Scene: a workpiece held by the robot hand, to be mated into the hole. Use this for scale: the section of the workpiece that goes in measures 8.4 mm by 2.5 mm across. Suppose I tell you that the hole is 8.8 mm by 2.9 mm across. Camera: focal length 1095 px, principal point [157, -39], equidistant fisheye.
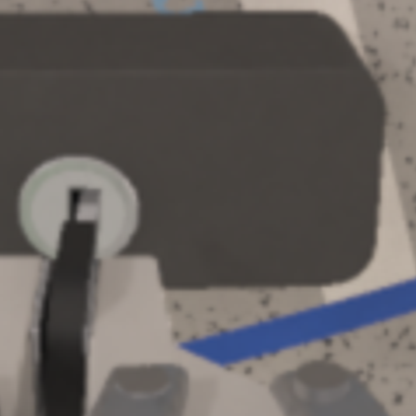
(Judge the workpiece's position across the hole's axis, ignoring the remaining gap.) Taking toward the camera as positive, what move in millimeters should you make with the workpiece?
-8.5 mm
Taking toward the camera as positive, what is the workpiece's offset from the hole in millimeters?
8.5 mm
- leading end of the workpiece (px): [91, 196]
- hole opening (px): [78, 213]
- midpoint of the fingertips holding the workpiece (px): [74, 322]
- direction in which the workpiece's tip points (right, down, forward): [0.00, -0.21, 0.98]
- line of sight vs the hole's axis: 26 degrees
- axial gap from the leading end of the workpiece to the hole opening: 1.15 cm
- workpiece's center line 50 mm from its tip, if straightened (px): [65, 400]
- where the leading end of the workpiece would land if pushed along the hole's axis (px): [96, 165]
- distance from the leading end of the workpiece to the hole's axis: 0.86 cm
